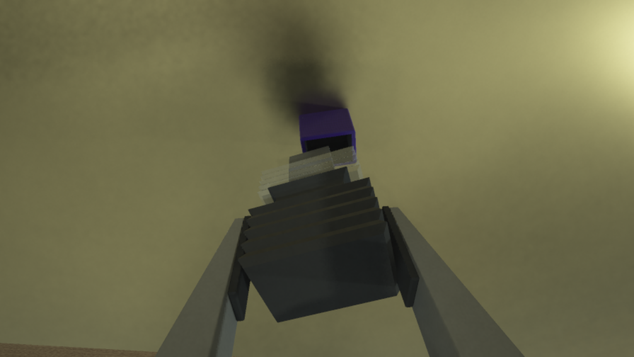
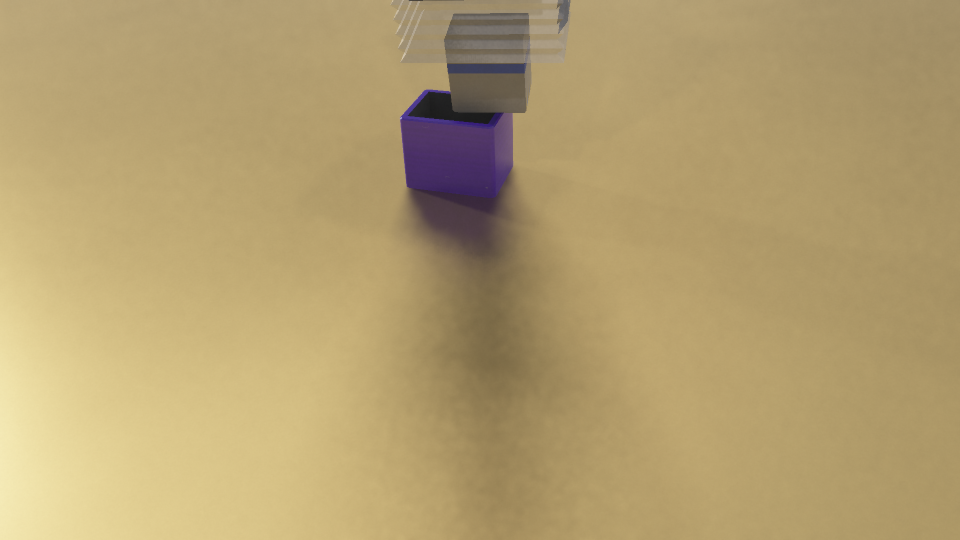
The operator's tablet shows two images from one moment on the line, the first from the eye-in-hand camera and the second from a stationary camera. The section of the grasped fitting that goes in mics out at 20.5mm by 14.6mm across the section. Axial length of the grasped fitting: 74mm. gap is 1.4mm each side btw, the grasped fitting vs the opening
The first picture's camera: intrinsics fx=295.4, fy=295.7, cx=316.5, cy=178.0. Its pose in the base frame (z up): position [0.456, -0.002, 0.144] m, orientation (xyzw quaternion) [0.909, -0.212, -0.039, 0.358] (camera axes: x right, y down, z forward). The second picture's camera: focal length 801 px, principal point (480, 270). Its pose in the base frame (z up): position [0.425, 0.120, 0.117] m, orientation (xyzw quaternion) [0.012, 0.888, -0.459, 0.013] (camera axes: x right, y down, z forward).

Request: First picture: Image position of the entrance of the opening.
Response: (329, 151)
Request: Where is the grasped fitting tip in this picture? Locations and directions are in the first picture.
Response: (312, 162)
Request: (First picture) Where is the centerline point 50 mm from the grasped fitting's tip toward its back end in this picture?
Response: (319, 228)
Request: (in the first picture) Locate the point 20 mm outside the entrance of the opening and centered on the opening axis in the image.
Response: (334, 177)
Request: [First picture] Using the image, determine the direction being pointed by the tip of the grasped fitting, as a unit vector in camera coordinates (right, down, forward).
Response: [-0.06, -0.54, 0.84]
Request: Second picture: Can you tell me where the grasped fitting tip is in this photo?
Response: (493, 98)
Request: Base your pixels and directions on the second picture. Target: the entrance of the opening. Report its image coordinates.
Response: (457, 107)
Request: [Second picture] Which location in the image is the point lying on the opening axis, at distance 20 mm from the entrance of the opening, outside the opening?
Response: (453, 37)
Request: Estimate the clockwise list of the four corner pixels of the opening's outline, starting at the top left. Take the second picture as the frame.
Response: (428, 91), (505, 98), (487, 124), (407, 116)
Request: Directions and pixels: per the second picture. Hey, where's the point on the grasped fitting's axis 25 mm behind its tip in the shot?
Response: (486, 16)
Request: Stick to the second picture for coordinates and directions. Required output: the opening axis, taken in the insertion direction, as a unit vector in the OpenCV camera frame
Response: [0.03, 0.82, 0.58]
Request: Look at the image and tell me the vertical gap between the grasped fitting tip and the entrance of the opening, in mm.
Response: 2 mm
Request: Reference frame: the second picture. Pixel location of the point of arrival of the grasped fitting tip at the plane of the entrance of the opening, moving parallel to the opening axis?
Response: (493, 103)
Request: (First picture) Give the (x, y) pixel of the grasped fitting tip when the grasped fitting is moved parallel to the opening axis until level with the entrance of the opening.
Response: (312, 160)
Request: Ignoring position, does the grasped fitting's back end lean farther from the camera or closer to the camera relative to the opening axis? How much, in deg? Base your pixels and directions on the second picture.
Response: closer, 9 degrees
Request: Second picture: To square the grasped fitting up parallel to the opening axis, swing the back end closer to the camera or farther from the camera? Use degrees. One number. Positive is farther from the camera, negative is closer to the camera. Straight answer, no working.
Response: 9
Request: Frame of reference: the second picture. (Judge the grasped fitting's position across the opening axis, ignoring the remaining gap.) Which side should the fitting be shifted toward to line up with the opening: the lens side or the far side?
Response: the lens side
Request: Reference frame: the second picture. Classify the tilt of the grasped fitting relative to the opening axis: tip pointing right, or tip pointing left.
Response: right
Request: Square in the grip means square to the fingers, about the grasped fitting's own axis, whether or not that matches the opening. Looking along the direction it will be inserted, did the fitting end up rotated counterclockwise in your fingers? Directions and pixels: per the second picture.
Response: Yes
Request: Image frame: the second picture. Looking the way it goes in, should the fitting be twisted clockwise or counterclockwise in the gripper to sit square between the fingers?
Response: It should be twisted clockwise in the gripper.
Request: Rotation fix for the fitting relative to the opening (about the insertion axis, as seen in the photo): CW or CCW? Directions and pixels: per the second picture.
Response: CW
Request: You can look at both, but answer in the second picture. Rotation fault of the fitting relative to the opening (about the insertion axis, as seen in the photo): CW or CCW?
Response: CCW
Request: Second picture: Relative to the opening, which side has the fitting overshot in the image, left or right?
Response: Right
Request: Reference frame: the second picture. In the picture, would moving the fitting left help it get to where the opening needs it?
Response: Yes
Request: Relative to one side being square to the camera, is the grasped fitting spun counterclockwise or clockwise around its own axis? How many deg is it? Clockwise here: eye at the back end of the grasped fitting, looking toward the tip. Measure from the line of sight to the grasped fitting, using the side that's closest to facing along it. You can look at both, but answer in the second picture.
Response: clockwise, 10 degrees
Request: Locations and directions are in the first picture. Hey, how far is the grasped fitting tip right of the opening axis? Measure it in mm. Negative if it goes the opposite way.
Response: -9
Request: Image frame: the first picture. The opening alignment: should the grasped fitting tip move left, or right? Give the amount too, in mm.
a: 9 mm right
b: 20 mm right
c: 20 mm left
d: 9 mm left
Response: a
